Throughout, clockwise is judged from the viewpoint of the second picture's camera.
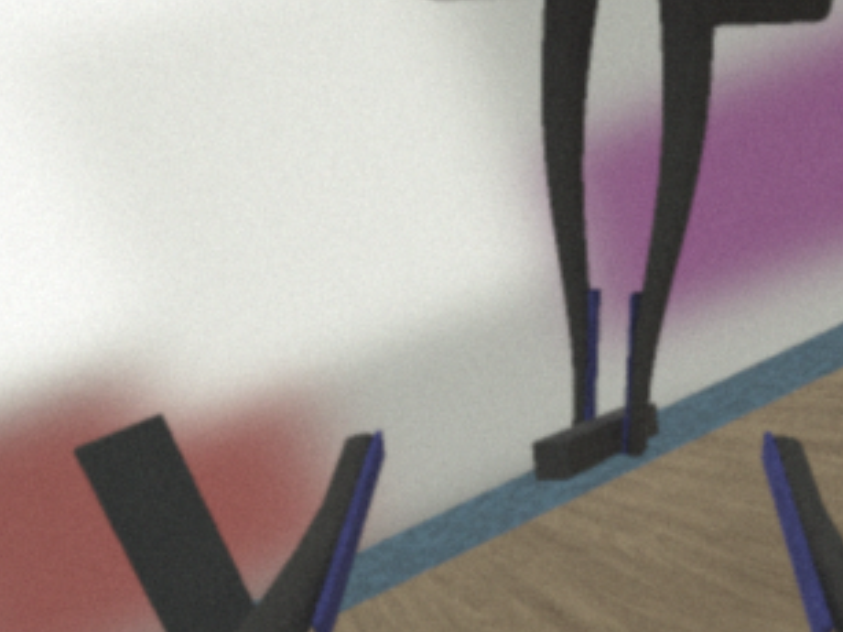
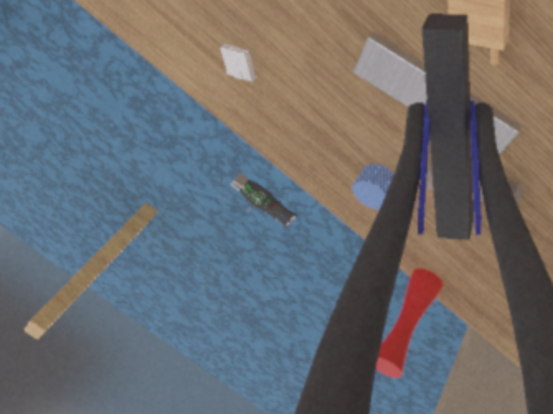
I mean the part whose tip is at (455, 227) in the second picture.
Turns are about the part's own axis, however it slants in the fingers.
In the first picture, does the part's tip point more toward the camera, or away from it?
toward
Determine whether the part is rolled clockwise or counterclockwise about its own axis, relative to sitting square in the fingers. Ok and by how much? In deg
9° clockwise
